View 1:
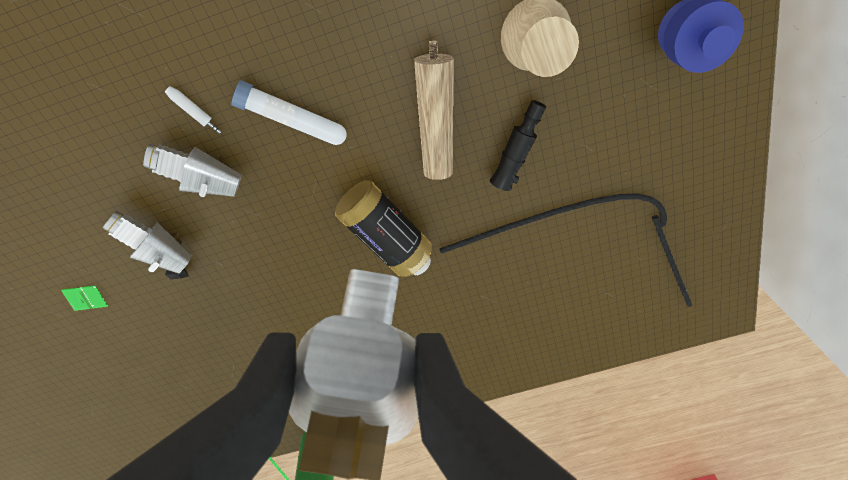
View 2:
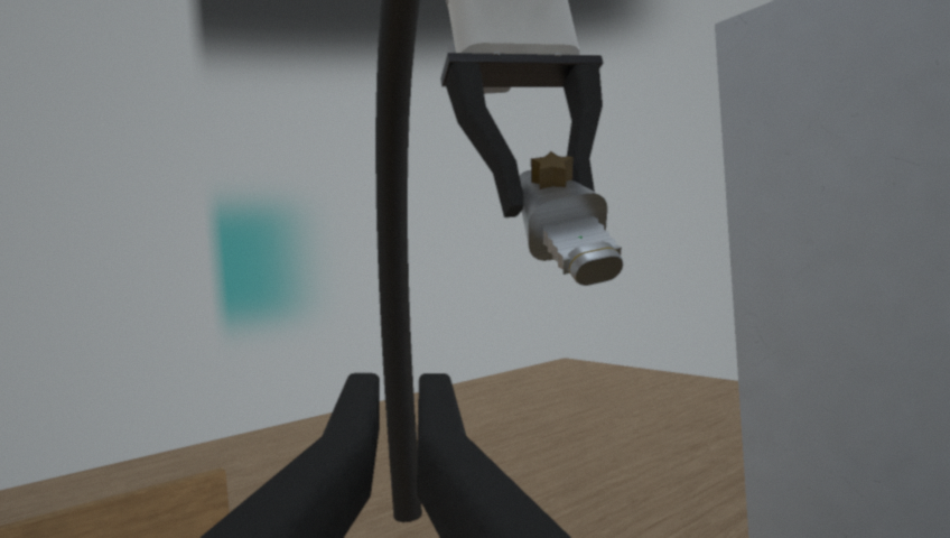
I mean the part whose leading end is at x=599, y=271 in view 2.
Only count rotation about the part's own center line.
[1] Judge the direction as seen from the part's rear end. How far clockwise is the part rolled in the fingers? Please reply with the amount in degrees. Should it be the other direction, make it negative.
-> +9.1
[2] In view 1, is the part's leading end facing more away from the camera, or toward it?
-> Away
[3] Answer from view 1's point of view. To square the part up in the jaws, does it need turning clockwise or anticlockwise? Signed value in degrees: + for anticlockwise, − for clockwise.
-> +9.1
